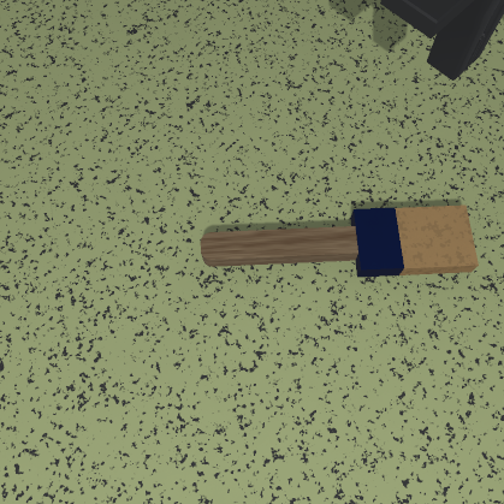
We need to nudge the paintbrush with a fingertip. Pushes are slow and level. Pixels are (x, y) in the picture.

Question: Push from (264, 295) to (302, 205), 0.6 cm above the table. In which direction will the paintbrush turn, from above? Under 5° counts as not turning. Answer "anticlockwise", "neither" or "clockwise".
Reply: clockwise
